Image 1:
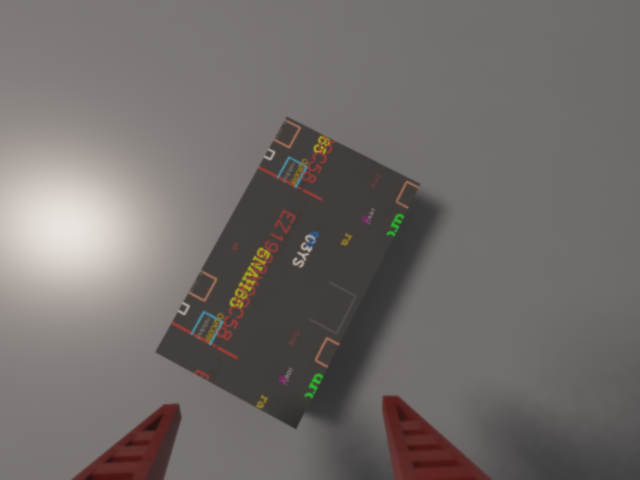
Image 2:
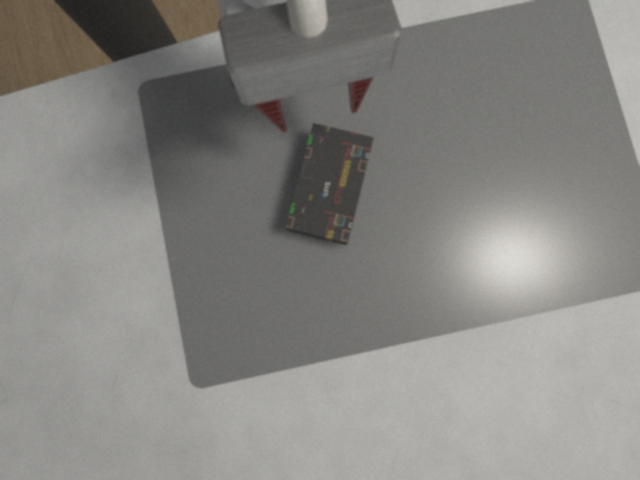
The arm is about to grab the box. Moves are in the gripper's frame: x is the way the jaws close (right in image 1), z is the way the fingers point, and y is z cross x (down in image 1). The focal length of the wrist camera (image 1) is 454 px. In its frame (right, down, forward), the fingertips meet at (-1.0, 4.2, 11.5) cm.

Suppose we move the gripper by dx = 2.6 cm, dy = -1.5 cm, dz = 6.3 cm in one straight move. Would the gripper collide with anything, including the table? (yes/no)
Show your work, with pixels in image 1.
Path of the gripper's tip: (281, 406) to (359, 248)
Height above the table: 6.4 cm to 1.7 cm
After 5.9 cm, a finger hits the box at (271, 273).
Answer: yes
